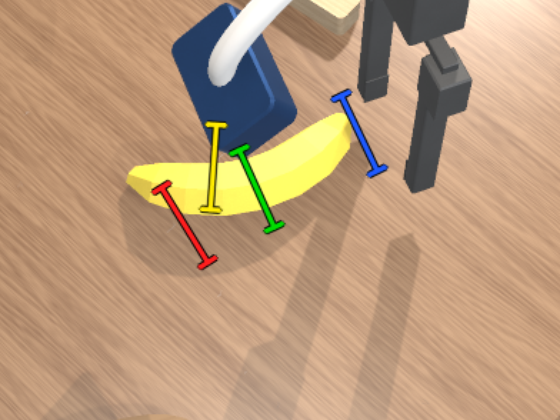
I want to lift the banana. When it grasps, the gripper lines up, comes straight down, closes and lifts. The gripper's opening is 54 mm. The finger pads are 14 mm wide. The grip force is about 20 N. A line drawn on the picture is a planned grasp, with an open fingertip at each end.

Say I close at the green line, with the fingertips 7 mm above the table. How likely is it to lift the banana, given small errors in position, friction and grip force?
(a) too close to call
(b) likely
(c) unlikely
b
